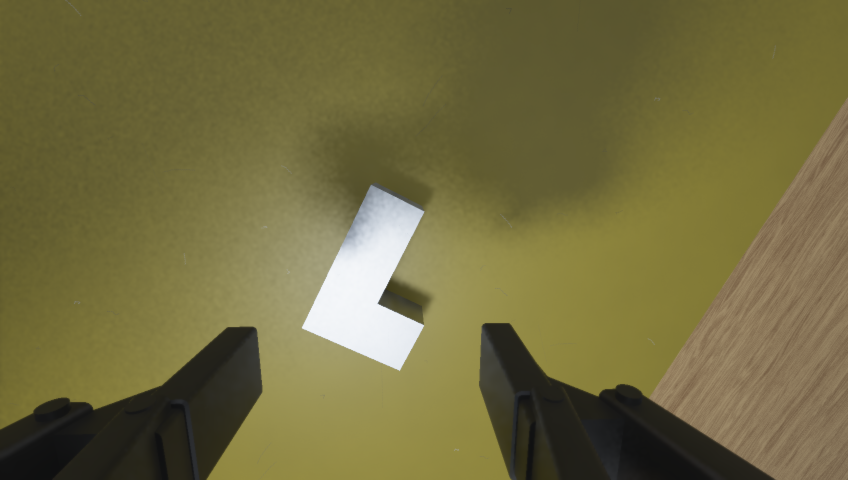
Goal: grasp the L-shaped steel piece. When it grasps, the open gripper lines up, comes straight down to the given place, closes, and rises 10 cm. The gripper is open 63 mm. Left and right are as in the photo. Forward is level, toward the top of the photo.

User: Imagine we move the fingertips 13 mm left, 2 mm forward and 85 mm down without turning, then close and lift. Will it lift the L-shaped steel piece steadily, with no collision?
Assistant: Yes

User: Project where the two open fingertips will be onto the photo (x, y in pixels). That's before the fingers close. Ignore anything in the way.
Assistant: [301, 270] and [423, 269]

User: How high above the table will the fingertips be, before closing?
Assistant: 16 mm

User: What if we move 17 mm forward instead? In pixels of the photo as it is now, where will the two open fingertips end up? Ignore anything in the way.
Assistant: [255, 302] and [481, 300]

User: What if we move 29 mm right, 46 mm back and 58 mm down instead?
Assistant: [380, 381] and [510, 378]
